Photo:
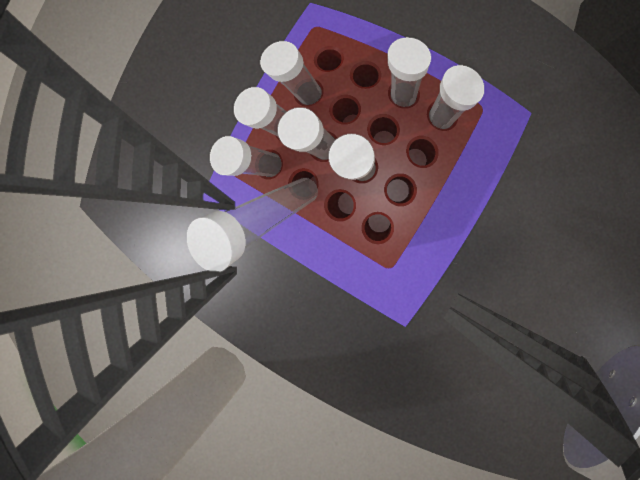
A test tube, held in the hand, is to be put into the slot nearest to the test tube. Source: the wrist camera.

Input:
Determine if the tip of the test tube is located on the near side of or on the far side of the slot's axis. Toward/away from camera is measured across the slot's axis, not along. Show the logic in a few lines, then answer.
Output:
Tip at (306, 190), slot at (303, 183)
Gap along the axis ≈ 3.0 mm
Pushed straight in, it lands at (307, 190)
Its miss has a component of 4.5 px to the near side
Scale that way ≈ 1.32 px/mm
Offset = 4.5 / 1.32 = 3.4 mm
Answer: Near side
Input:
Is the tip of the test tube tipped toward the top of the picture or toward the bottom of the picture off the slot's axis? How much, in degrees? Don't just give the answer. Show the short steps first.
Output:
Tip at (306, 190)
50 mm back along its center line: (275, 206)
If it were straight, that would be at (281, 190)
The difference has a component of 17.1 px toward the bottom of the picture
At about 1.79 px/mm, that's 17.1 / 1.79 = 9.6 mm
Its tail end leans asin(9.6 / 50) = 11° that way, so its tip points toward the top of the picture
Answer: Up, 11°
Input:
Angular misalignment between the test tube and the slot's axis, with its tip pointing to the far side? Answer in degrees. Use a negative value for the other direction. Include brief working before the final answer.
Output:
Tip at (306, 190)
50 mm back along its center line: (275, 206)
If it were straight, that would be at (281, 190)
The difference has a component of 5.2 px to the far side
At about 1.67 px/mm, that's 5.2 / 1.67 = 3.1 mm
Its tail end leans asin(3.1 / 50) = 4° that way, so its tip points to the near side
Answer: -4
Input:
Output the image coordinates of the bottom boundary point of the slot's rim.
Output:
(302, 196)
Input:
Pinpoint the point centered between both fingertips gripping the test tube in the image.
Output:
(230, 238)
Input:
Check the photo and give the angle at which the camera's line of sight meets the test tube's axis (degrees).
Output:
23°
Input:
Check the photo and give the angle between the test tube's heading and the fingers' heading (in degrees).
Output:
18°
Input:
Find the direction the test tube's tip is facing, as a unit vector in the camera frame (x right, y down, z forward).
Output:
[0.29, -0.33, 0.90]
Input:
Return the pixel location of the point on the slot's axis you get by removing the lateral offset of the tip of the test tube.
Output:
(301, 183)
